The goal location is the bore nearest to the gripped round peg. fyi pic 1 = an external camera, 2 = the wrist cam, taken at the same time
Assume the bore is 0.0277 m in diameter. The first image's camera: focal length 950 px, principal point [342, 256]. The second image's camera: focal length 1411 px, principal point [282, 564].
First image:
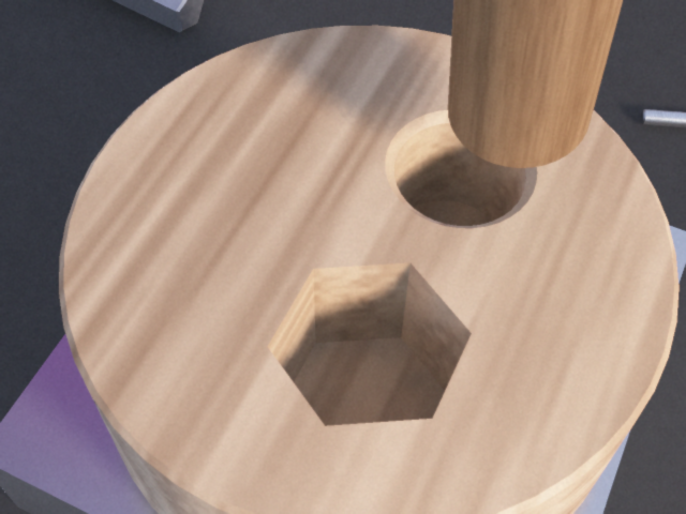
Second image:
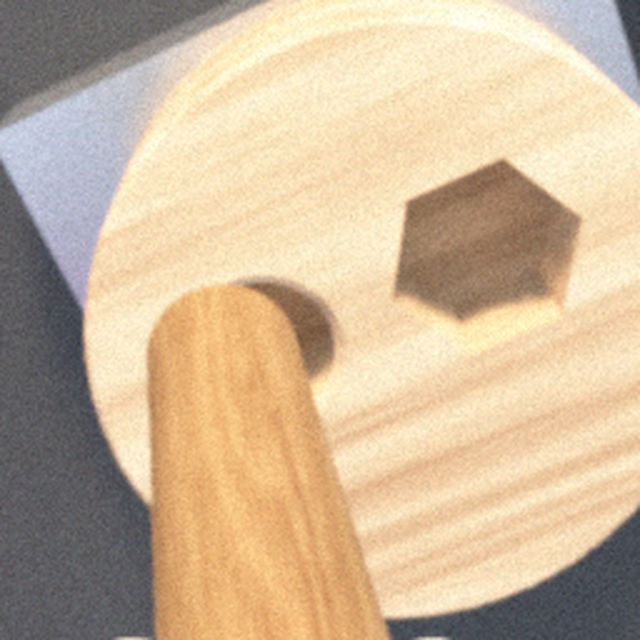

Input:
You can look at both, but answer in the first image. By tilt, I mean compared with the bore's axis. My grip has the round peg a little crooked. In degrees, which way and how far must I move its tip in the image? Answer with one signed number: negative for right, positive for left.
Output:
3.0°

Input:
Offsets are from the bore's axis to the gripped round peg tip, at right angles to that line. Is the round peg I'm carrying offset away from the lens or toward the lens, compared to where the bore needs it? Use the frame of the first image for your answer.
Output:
It's offset away from the lens.

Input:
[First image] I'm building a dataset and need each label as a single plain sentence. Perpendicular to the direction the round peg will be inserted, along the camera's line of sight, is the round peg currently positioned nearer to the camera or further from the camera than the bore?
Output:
It is positioned further from the camera.

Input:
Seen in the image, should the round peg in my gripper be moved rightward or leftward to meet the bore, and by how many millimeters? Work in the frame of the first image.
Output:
Leftward, 8.9 mm

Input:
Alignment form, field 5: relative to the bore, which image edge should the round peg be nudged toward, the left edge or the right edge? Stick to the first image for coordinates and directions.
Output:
Left edge

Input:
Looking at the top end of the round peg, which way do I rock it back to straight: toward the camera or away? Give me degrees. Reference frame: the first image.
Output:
Away from the camera, 4.7°
